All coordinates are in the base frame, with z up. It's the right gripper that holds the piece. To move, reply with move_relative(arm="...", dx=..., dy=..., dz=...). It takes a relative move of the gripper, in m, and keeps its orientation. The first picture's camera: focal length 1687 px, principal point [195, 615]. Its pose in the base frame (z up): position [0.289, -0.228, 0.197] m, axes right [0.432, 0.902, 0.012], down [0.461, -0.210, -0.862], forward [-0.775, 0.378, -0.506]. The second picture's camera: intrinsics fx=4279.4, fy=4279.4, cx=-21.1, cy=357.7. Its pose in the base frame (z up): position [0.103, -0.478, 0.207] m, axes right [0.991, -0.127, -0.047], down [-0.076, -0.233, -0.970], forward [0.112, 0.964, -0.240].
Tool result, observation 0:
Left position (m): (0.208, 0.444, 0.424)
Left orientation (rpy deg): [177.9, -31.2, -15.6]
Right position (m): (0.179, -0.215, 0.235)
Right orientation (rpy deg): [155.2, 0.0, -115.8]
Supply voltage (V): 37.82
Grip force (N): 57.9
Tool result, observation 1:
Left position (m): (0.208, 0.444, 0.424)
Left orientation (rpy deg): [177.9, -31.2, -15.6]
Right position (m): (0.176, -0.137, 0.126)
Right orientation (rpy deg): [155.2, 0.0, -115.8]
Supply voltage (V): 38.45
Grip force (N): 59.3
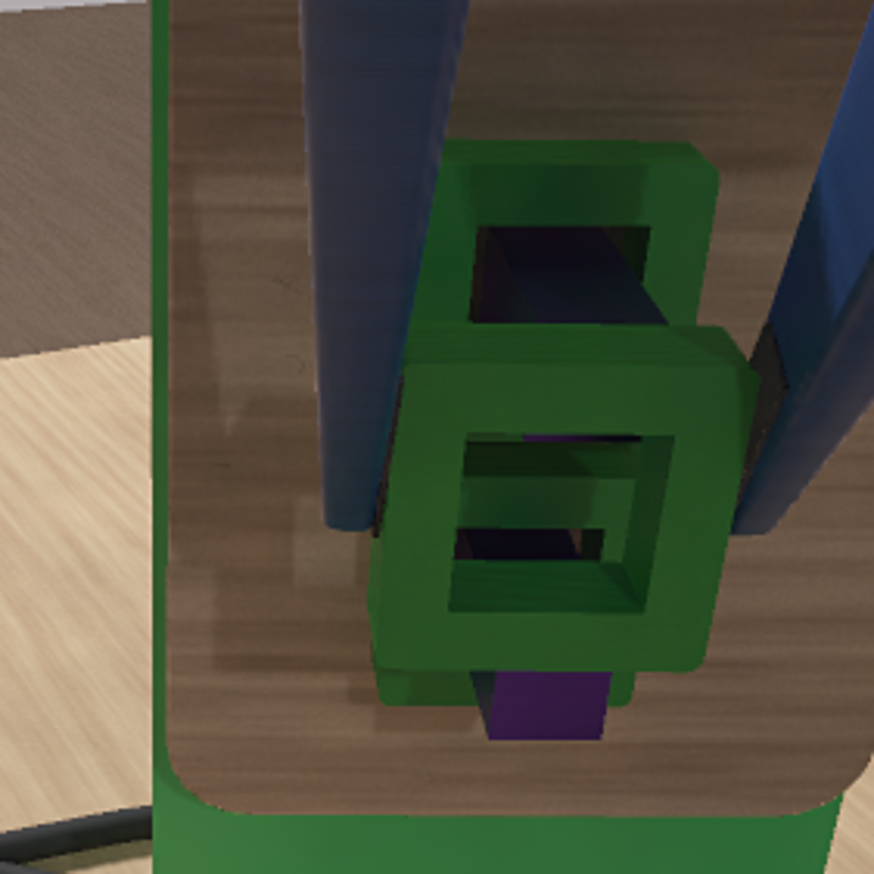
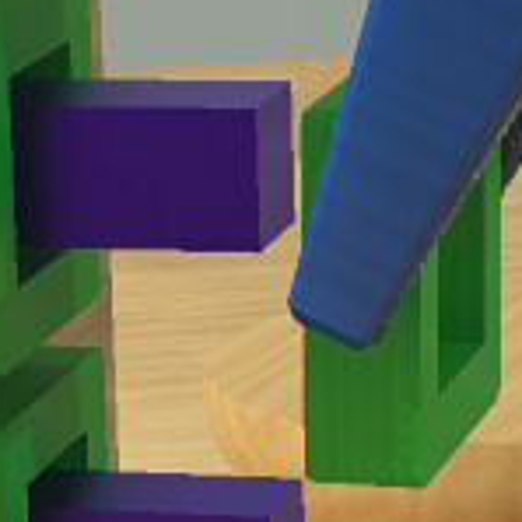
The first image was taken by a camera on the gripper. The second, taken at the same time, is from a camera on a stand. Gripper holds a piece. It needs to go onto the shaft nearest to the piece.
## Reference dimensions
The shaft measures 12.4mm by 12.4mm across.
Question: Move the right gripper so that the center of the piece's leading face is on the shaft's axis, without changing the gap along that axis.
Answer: move_relative(arm="right", dx=0.003, dy=0.005, dz=0.006)
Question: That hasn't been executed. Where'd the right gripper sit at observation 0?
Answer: (0.179, -0.215, 0.235)
